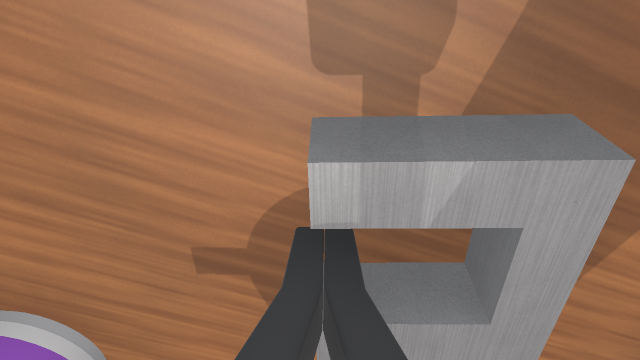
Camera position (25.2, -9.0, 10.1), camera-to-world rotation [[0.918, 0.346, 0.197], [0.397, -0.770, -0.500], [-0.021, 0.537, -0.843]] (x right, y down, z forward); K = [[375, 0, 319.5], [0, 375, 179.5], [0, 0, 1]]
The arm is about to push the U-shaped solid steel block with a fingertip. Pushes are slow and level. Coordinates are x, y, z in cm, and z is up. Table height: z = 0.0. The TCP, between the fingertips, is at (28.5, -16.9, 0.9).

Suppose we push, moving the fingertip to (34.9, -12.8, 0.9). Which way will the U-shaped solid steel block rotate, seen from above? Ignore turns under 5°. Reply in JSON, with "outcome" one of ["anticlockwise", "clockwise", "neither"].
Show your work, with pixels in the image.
The push goes from (324, 251) to (568, 224).
In the image, it goes mostly right.
The center of mass is at (450, 248). Projected to the push's height, it's at (447, 240).
The push's line passes through the center of mass.
Pushing right, through the center of mass, slides it with almost no turn.
Answer: {"outcome": "neither"}

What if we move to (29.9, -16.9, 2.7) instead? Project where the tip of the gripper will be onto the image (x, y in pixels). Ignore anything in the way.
(364, 306)
